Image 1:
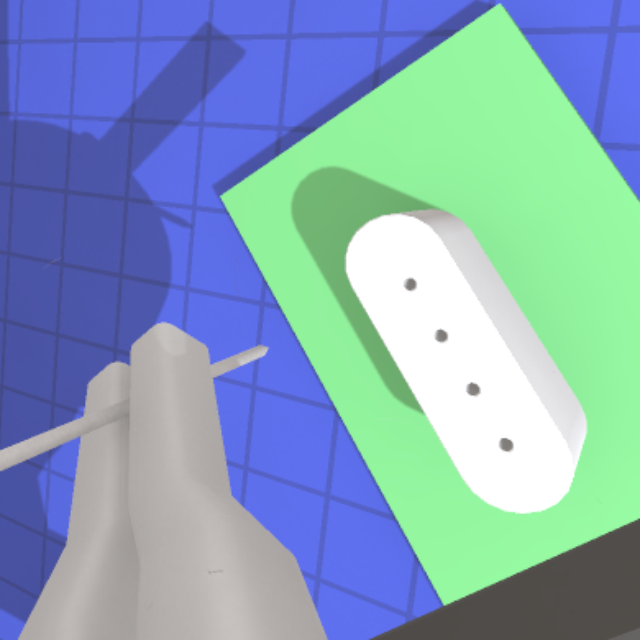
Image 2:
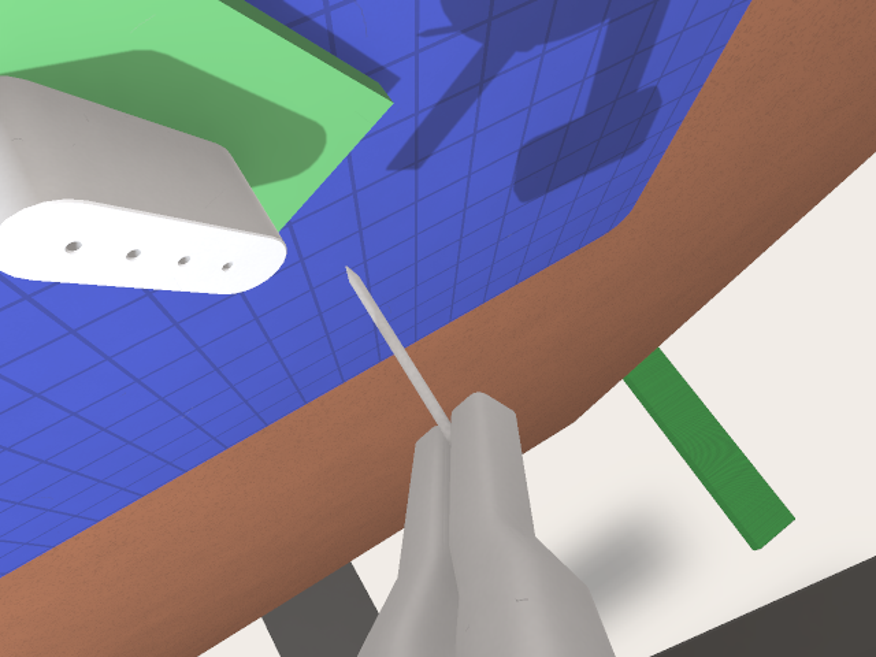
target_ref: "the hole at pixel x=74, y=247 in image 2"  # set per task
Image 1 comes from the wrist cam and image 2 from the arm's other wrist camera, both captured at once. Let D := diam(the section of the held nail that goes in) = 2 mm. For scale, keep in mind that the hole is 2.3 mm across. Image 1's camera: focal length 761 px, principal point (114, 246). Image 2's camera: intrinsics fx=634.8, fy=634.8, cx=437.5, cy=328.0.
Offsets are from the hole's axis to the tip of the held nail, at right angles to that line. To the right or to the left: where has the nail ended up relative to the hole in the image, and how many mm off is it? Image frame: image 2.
To the right, 38.0 mm
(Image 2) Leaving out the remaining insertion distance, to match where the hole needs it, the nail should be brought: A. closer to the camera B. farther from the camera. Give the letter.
A
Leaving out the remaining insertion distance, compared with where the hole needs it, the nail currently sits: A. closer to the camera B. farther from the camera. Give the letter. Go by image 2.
B
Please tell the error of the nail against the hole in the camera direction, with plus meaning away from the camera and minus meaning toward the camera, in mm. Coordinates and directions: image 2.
+12.4 mm
